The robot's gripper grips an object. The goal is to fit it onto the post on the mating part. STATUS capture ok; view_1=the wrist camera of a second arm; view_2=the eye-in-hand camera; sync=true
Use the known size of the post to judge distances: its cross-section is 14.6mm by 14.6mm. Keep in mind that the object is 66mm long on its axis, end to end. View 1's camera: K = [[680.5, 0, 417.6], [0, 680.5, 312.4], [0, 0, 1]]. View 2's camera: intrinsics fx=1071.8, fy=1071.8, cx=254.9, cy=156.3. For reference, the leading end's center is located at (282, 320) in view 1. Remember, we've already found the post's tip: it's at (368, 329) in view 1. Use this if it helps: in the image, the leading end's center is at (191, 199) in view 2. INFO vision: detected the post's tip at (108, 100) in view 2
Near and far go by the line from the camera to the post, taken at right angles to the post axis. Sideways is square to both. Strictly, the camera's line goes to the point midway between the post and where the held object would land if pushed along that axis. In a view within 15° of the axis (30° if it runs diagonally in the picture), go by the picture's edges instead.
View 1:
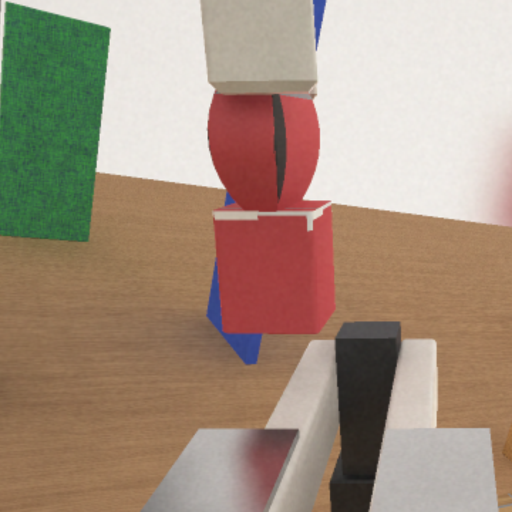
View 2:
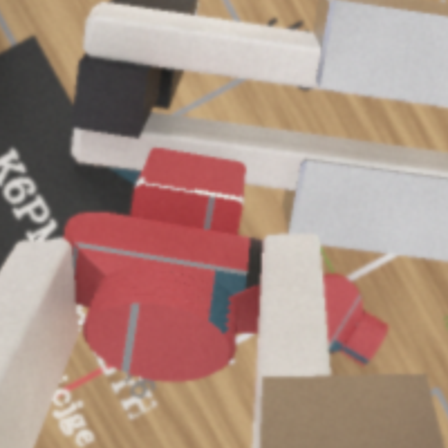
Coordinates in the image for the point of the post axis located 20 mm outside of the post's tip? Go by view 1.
(365, 249)
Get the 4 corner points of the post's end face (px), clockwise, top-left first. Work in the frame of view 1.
(344, 321), (400, 321), (395, 338), (334, 338)
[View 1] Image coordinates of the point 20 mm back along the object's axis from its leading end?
(276, 228)
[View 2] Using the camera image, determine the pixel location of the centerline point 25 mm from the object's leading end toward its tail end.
(181, 243)
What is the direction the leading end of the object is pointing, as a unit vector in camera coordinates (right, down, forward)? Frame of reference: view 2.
[0.02, -0.28, 0.96]
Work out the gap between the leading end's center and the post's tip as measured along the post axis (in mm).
8.2 mm
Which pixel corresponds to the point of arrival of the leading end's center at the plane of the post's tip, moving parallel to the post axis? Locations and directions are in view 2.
(194, 186)
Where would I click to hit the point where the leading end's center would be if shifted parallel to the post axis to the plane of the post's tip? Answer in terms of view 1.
(285, 356)
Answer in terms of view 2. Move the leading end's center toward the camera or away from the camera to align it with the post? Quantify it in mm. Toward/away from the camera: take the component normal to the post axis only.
toward, 10.6 mm
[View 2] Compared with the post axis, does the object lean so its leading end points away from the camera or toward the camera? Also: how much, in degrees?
away, 1°
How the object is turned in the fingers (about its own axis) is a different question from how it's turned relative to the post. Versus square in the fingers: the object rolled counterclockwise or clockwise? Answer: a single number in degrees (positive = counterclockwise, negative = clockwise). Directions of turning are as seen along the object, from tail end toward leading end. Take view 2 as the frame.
-12
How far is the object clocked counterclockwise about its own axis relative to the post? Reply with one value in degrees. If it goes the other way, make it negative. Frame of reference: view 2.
-1
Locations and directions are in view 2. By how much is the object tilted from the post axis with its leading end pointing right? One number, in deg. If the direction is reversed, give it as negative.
0
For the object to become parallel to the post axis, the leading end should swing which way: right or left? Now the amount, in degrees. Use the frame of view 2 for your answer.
0°
